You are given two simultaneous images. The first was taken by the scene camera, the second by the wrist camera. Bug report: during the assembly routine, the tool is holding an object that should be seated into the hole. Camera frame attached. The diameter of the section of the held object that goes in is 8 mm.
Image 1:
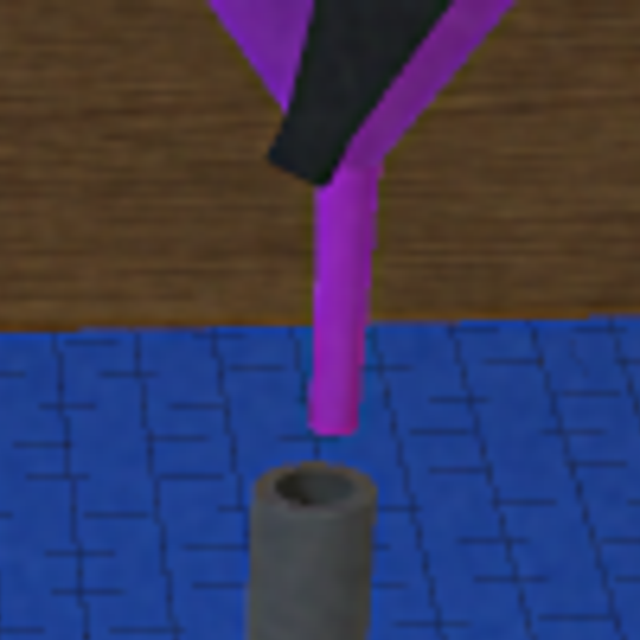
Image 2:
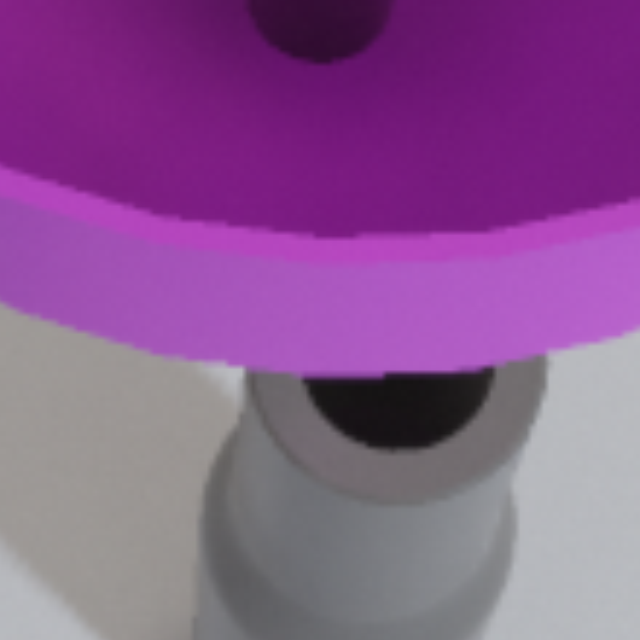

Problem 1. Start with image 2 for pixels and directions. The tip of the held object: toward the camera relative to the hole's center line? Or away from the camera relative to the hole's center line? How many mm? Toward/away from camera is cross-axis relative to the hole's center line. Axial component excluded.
away, 0.3 mm

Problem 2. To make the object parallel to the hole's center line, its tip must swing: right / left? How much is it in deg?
left, 1 deg

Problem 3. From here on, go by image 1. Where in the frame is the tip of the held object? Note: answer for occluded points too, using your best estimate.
(334, 426)

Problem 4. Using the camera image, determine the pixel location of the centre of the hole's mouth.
(314, 487)

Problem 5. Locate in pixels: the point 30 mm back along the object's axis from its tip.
(346, 213)

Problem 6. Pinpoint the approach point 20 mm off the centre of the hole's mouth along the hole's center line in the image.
(322, 348)

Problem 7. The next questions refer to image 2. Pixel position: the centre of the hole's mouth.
(397, 355)

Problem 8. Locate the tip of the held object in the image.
(299, 292)

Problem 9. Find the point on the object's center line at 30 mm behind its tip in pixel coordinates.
(315, 62)

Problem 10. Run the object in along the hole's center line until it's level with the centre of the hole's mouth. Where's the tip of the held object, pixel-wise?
(294, 331)

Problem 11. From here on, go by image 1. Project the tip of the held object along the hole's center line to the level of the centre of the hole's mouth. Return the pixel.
(331, 470)
